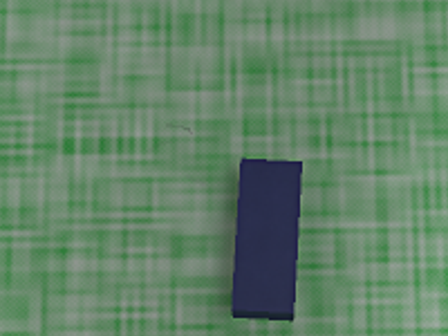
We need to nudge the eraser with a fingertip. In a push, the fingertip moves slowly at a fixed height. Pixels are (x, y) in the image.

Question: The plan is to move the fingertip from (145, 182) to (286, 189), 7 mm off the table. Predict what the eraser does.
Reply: It slides, and turns clockwise by about 40° (seen from above).
